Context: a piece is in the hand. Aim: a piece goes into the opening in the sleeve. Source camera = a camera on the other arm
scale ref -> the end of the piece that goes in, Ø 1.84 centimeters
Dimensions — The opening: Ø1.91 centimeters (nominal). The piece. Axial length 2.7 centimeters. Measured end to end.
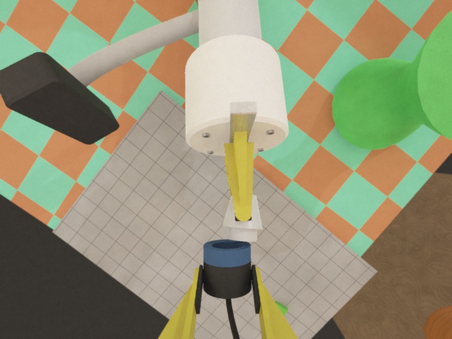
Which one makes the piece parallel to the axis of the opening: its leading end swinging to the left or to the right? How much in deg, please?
Right, 4.5°
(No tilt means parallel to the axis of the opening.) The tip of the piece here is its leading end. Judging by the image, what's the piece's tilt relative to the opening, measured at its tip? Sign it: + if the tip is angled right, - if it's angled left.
-4.5°
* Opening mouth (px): [227, 244]
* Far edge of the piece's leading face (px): [241, 238]
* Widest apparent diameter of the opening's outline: 31 px
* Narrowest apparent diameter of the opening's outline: 8 px
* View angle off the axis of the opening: 76.9°
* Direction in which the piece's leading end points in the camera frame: [-0.08, 0.97, -0.25]
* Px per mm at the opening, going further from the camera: 0.4
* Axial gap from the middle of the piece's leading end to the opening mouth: 3 mm
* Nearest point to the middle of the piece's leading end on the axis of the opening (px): [227, 239]
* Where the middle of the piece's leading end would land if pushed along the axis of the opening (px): [241, 244]
